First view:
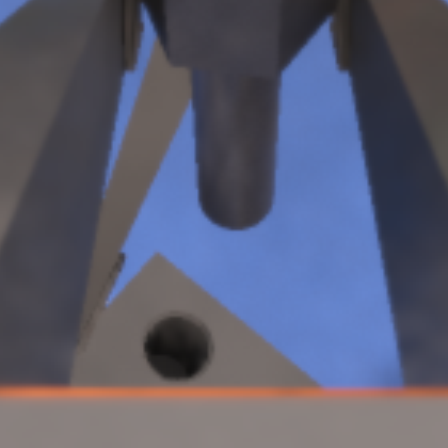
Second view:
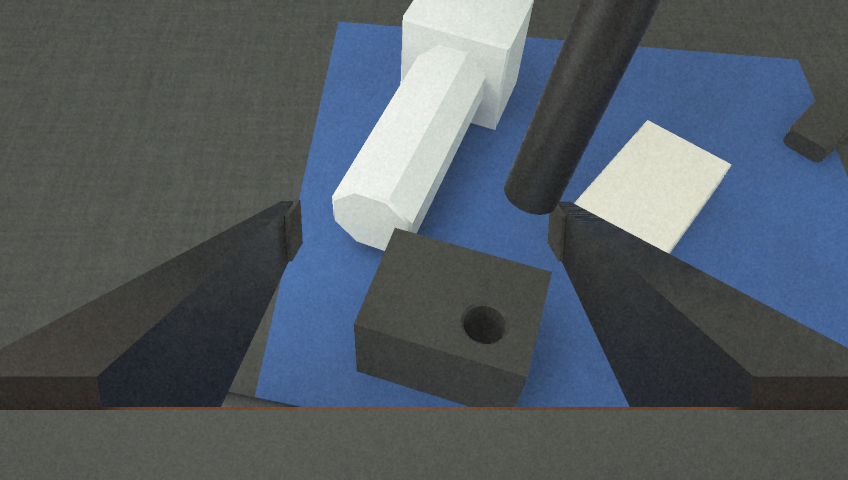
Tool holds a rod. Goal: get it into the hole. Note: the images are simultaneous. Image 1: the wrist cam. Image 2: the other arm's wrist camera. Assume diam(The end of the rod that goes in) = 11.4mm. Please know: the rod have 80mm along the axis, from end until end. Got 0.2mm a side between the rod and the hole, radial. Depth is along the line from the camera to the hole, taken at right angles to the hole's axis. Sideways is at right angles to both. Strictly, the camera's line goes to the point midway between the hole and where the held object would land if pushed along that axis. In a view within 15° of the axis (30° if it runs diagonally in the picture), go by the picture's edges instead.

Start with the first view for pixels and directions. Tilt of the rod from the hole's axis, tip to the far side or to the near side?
Far side

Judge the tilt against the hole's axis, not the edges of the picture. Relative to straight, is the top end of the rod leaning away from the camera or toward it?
It leans 7.4 degrees toward the camera.

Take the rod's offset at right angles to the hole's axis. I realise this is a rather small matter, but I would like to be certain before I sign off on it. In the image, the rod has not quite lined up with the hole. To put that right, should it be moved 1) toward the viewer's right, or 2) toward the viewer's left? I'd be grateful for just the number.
1

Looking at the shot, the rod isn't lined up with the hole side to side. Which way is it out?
Left

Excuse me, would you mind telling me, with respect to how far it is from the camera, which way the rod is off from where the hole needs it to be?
Too far from the camera

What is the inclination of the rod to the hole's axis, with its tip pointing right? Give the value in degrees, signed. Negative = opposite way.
9.0

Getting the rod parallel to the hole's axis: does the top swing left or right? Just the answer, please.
Right
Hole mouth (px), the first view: (177, 346)
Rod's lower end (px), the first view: (236, 194)
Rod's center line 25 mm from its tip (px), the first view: (236, 123)
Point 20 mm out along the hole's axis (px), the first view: (196, 307)
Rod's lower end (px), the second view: (531, 194)
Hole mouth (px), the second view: (485, 323)
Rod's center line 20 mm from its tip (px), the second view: (567, 115)
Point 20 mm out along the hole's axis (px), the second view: (495, 284)
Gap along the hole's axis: 58.7 mm
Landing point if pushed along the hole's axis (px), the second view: (491, 331)
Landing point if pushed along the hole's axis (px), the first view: (174, 330)

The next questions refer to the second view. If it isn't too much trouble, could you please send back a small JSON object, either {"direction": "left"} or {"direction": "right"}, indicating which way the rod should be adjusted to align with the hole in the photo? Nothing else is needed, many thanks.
{"direction": "left"}

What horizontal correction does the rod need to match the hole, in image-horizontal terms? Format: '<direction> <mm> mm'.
left 2.4 mm
